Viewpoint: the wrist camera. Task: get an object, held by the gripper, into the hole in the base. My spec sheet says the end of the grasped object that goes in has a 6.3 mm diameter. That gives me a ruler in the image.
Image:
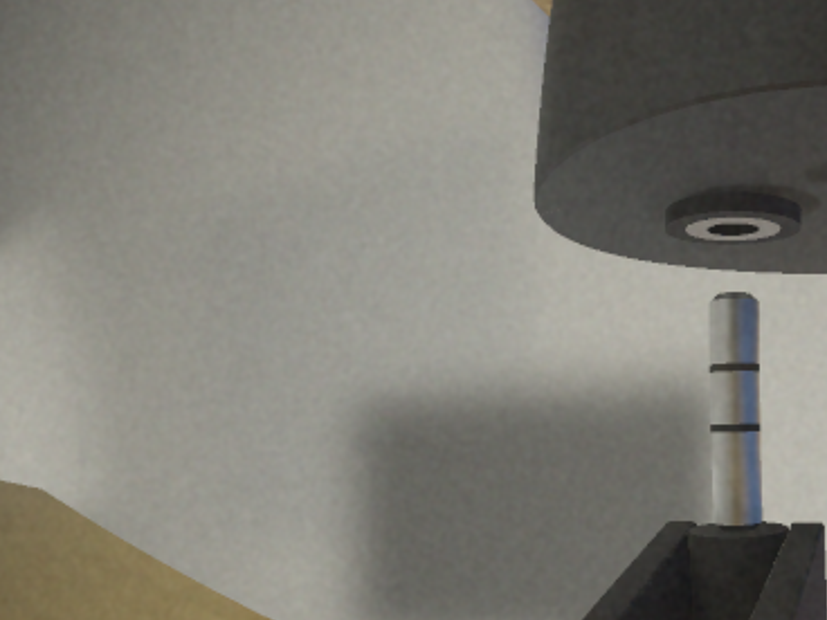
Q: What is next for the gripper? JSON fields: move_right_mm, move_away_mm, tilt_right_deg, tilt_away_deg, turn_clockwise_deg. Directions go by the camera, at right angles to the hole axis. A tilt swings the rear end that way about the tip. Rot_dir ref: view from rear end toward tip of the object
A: {"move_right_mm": -0.1, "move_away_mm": -0.2, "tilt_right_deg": 0, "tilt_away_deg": 0, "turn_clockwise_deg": 0}
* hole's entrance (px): (733, 229)
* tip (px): (734, 294)
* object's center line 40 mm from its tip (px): (741, 603)
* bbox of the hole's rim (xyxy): [706, 222, 759, 235]
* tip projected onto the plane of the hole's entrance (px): (734, 229)
